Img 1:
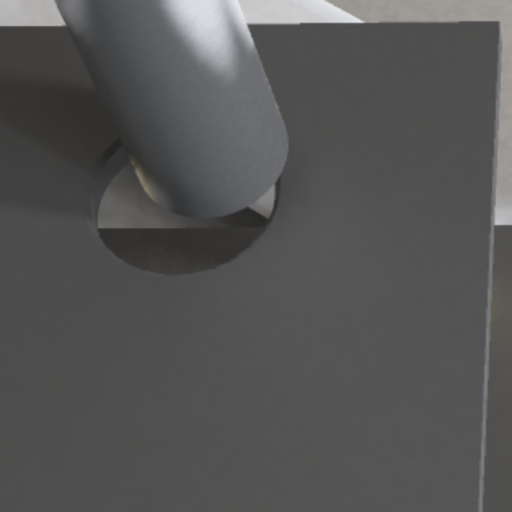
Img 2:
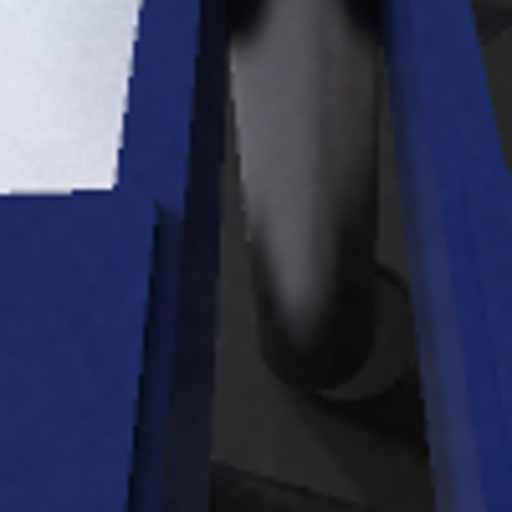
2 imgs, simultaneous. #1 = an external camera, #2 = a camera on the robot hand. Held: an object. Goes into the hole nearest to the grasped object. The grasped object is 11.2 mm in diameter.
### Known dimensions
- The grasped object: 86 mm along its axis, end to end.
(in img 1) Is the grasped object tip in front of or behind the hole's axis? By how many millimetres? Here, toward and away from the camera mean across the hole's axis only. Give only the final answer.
1 mm behind
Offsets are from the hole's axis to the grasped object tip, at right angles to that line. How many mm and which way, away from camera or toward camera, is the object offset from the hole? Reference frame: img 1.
1 mm away from the camera.
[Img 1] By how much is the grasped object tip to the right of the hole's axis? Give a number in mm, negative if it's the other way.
3
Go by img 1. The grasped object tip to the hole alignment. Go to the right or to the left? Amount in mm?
3 mm left
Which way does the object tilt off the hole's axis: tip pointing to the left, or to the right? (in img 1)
Right
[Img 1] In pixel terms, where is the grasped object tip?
(212, 152)
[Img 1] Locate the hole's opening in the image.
(182, 193)
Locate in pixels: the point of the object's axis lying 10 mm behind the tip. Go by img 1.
(178, 73)
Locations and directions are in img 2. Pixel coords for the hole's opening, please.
(348, 328)
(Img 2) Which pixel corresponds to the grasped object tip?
(316, 332)
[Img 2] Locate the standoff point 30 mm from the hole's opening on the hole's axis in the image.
(321, 182)
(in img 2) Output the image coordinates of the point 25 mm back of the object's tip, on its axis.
(311, 210)
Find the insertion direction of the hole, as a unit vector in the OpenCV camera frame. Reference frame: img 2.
[0.07, 0.63, 0.78]
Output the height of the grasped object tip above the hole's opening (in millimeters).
2
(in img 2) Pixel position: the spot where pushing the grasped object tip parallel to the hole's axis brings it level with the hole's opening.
(318, 341)
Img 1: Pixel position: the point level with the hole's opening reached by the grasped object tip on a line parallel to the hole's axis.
(217, 169)
